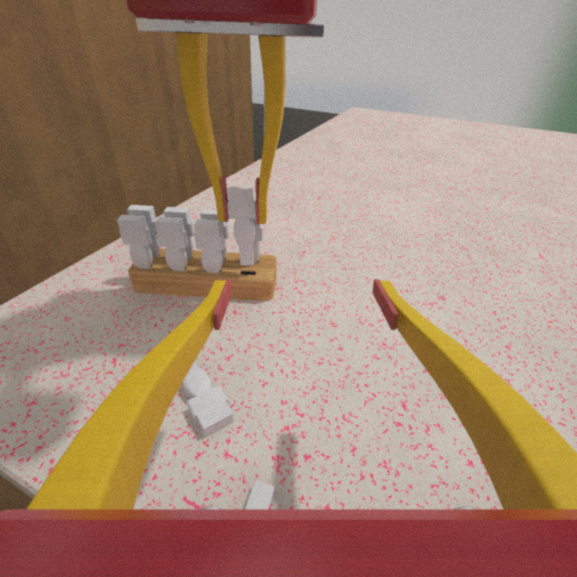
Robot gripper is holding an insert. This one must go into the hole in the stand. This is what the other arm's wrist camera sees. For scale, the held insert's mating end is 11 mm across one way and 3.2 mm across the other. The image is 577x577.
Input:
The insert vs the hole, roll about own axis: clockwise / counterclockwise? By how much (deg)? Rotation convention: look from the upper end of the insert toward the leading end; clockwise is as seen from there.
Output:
Unclear from this view: somewhere between 3 deg clockwise and 29 deg counterclockwise. I'd look again from closer, or from another side.

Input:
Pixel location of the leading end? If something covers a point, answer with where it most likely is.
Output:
(247, 264)

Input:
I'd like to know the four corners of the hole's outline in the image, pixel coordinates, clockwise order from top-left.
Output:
(241, 270), (255, 271), (255, 274), (240, 274)

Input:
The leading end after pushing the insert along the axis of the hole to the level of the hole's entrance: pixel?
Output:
(247, 274)

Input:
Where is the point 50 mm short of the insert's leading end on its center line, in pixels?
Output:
(242, 204)

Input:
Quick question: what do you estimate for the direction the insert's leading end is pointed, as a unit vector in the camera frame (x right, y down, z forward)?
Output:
[0.02, 0.88, 0.48]

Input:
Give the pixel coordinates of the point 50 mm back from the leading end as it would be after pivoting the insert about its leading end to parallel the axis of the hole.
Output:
(244, 208)

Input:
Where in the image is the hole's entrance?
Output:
(248, 272)

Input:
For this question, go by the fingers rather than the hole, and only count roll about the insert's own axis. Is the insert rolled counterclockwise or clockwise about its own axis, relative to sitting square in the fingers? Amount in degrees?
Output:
Unclear from this view: probably between 25 deg clockwise and 7 deg counterclockwise. A closer look or another angle would help.

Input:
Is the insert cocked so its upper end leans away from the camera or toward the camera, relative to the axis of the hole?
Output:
Away

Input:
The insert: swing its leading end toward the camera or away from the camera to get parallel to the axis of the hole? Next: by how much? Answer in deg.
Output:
Away, 10 deg

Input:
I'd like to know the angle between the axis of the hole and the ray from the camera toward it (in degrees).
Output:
55 deg
